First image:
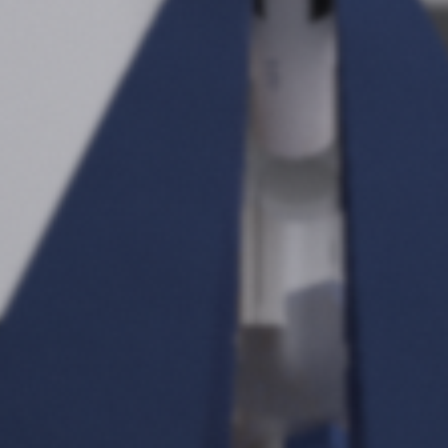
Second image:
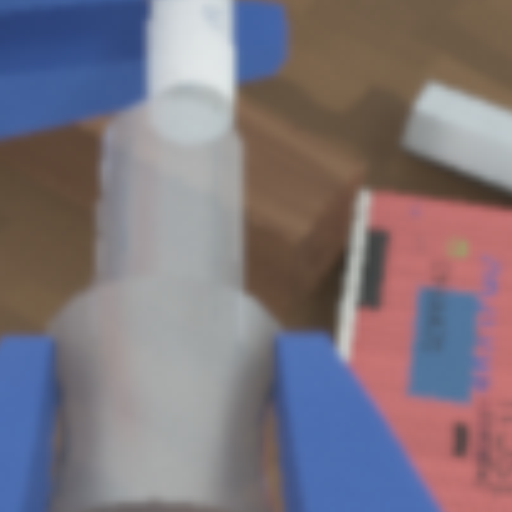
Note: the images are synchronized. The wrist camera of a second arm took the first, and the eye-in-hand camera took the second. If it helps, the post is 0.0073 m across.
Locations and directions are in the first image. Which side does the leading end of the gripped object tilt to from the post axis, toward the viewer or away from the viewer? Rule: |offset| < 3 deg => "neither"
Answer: neither

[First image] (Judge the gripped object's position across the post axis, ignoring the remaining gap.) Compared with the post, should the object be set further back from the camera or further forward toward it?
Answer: Further back

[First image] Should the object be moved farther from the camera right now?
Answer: Yes
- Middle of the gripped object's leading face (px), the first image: (297, 178)
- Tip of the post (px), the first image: (293, 132)
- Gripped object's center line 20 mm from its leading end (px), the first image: (293, 335)
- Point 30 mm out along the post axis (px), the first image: (294, 361)
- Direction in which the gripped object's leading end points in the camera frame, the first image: [0.02, -0.89, -0.46]
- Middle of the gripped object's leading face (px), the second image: (171, 144)
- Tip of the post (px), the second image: (191, 113)
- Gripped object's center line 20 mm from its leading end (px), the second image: (166, 333)
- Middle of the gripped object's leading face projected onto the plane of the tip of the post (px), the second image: (172, 110)
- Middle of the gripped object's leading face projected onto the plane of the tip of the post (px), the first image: (297, 143)
